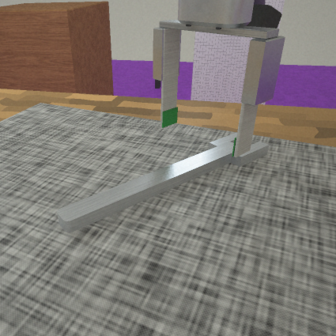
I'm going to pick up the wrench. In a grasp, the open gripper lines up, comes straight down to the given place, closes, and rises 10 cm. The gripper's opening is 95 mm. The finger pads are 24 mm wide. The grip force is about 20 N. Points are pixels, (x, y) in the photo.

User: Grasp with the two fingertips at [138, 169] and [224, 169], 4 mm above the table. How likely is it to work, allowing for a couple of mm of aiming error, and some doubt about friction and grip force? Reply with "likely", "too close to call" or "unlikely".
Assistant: too close to call
